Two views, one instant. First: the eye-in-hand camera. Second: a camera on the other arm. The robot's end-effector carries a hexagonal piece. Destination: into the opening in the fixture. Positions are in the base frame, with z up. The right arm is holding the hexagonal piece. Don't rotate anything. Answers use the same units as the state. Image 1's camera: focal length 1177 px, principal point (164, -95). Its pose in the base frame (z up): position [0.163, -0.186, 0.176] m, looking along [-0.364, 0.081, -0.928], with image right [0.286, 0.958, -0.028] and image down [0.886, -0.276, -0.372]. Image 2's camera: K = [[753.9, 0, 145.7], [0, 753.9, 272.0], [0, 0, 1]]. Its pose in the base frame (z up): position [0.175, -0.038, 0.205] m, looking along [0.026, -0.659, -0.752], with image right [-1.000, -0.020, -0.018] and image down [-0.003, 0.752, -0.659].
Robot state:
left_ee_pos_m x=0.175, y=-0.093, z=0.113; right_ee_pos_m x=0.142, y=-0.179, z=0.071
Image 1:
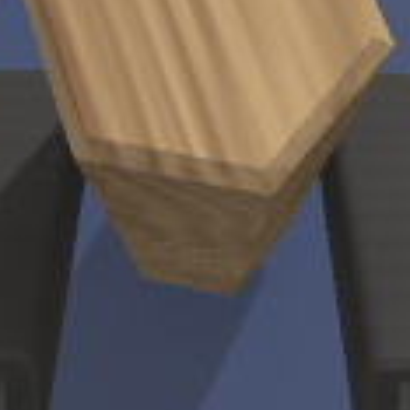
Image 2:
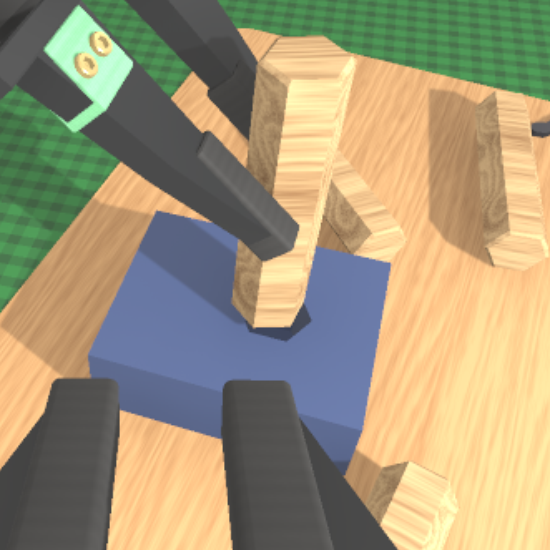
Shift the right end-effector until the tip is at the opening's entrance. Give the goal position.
x=0.140, y=-0.178, z=0.068
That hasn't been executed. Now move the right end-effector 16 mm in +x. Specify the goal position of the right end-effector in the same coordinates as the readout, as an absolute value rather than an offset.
x=0.158, y=-0.179, z=0.071
